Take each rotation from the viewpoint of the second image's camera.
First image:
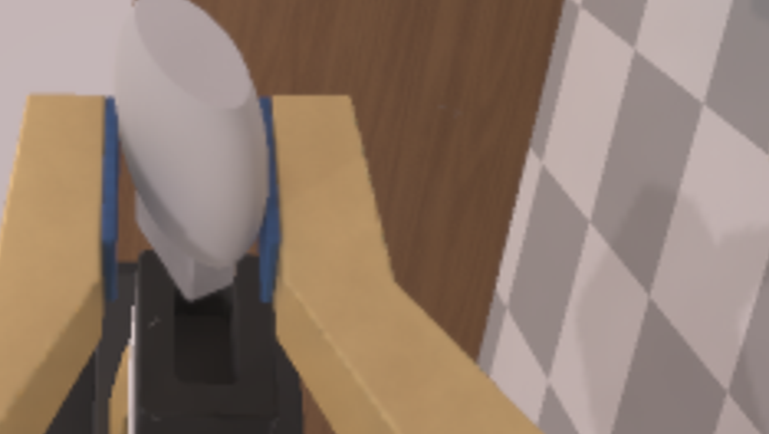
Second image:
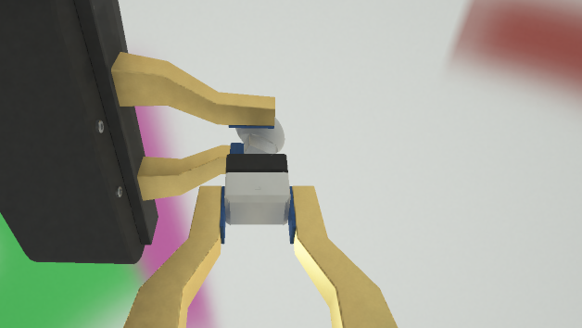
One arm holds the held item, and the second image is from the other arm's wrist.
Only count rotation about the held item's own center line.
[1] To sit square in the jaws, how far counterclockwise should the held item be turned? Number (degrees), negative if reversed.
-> +27.3
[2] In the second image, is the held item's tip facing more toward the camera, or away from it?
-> toward
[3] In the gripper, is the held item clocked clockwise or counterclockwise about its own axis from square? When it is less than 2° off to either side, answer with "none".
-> clockwise
